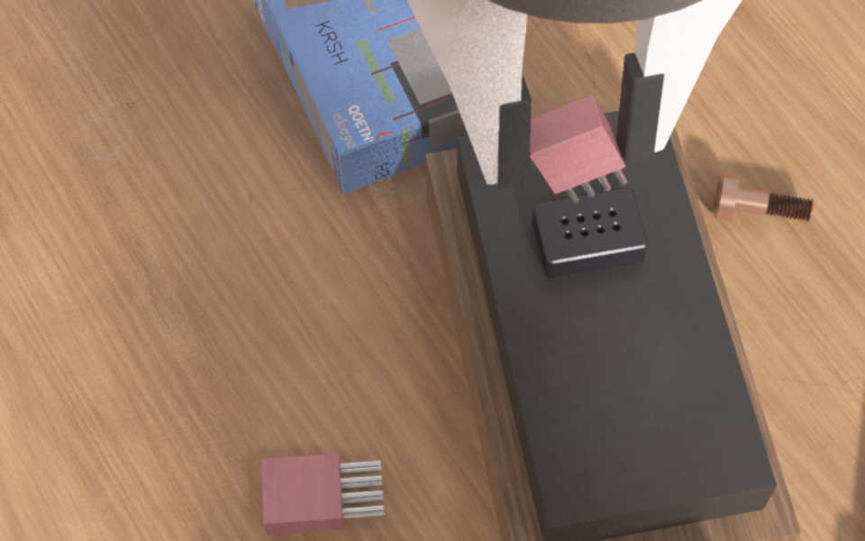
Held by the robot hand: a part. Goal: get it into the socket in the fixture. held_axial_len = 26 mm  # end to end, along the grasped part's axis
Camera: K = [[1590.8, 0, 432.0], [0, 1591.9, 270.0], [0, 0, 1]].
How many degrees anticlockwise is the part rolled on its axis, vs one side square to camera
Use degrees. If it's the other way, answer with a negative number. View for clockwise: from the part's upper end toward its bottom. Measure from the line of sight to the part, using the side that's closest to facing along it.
-12

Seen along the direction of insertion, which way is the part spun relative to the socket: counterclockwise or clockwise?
It's spun counterclockwise.

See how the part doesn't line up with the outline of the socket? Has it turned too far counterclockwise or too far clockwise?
counterclockwise

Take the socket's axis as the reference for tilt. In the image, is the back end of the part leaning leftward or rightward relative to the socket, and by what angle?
Leftward, 19°

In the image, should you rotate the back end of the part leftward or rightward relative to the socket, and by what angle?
Rightward, 19°

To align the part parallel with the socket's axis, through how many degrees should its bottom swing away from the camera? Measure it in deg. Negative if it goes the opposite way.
-7

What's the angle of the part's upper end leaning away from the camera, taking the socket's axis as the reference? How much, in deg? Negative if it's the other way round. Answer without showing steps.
-7

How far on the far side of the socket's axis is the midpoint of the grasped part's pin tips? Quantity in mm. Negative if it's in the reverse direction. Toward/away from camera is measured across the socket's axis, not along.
0.1
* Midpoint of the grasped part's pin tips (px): (597, 184)
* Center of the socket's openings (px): (590, 223)
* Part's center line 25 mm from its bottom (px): (563, 128)
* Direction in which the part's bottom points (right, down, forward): [0.35, 0.38, 0.85]
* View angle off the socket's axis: 29°
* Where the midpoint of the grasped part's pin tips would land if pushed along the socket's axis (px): (590, 223)
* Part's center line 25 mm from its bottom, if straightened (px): (608, 118)
